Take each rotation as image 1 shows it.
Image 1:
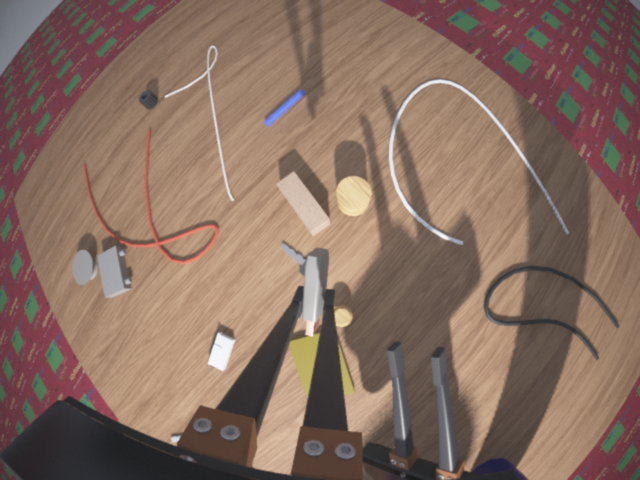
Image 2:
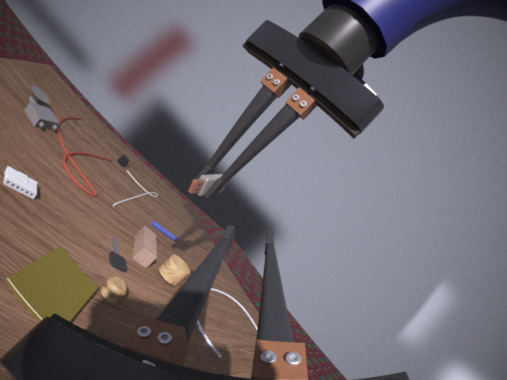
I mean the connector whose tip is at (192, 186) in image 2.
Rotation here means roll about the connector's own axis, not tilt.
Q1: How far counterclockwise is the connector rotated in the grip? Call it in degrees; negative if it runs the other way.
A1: -13
